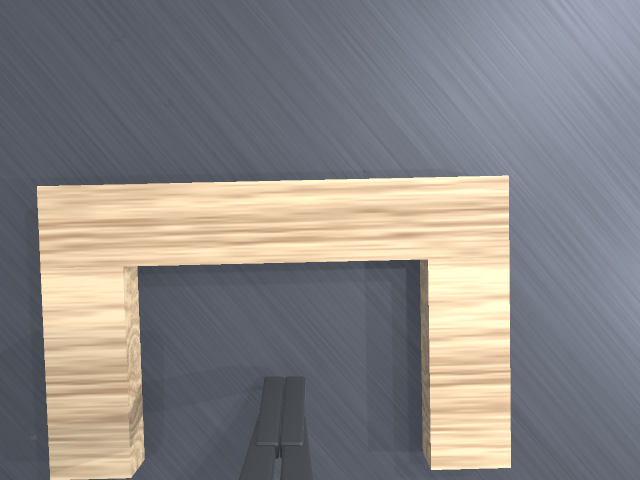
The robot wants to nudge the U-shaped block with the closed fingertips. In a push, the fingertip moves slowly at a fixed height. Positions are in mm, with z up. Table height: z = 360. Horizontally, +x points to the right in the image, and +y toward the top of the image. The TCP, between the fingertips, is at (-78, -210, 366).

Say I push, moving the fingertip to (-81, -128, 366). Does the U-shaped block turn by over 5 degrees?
No

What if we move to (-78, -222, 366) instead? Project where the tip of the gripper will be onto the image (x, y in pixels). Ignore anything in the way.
(285, 418)
